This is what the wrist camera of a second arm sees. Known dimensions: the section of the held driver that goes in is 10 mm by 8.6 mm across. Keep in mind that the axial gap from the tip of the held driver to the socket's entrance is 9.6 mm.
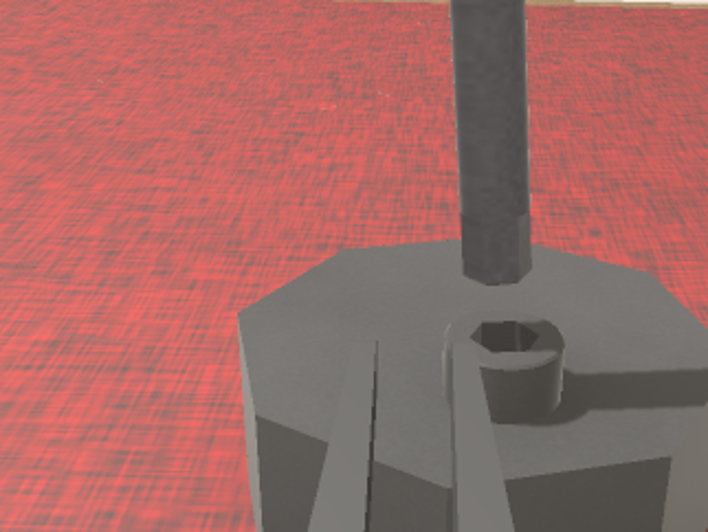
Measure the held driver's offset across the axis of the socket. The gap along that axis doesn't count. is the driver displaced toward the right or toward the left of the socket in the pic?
toward the left

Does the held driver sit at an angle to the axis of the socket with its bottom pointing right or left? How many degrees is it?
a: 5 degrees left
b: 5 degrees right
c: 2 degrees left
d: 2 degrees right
b

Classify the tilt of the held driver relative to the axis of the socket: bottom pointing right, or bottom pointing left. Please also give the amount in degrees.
Right, 5 degrees

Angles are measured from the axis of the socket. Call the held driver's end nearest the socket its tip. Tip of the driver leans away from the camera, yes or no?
No

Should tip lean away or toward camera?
away
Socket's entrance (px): (504, 336)
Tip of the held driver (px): (497, 275)
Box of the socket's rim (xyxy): [471, 321, 538, 352]
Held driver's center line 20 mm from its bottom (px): (492, 139)
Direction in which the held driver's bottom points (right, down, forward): [0.06, 0.94, 0.33]
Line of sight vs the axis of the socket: 61 degrees
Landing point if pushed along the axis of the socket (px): (494, 334)
